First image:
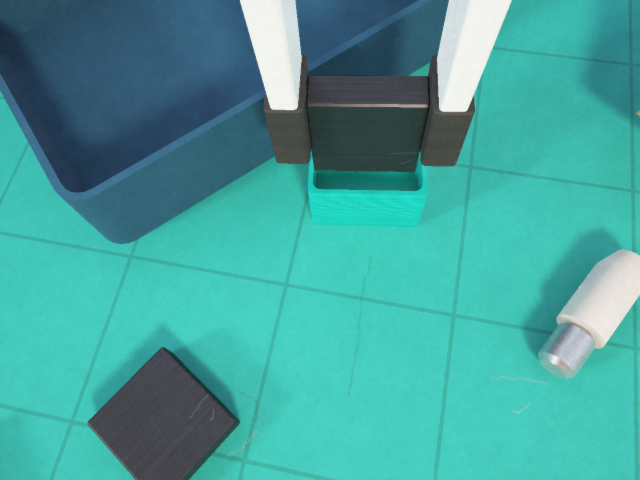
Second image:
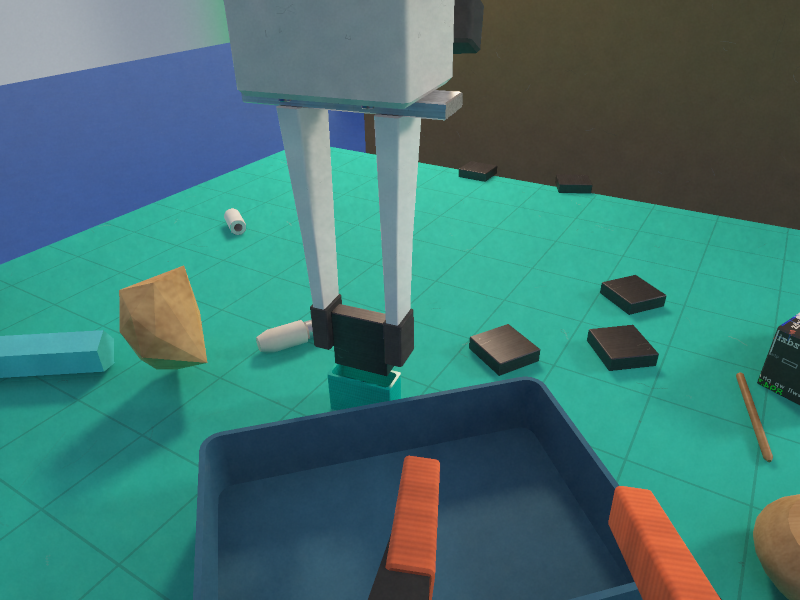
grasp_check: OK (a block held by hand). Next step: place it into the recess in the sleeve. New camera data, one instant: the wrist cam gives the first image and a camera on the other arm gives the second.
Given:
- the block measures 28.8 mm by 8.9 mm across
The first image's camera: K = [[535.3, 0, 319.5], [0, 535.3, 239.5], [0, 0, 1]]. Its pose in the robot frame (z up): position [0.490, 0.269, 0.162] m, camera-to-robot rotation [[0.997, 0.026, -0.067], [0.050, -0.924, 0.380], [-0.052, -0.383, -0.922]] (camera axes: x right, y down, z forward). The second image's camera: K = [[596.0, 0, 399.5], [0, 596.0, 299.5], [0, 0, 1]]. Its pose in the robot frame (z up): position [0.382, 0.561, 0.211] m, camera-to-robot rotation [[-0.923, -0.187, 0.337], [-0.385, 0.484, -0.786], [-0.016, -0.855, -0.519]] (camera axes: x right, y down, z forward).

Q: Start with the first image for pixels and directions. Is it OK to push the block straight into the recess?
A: Yes. It's lined up and straight, so guide it straight in.
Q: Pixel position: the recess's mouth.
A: (367, 171)
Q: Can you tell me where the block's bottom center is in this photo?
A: (364, 158)
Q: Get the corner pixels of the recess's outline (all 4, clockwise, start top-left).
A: (314, 152), (422, 154), (423, 191), (312, 189)
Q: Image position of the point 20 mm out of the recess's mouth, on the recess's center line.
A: (369, 133)
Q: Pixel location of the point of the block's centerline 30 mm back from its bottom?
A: (367, 91)
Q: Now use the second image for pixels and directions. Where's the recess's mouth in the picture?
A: (363, 373)
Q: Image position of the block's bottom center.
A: (364, 365)
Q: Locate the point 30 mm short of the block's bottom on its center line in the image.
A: (361, 314)
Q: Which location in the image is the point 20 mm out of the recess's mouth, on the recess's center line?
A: (361, 341)
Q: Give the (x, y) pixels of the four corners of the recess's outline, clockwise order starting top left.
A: (341, 359), (397, 373), (388, 388), (330, 373)
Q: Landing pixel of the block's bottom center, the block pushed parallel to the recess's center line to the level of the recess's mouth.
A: (364, 374)
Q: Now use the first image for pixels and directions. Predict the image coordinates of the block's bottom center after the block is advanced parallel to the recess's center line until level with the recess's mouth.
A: (364, 168)
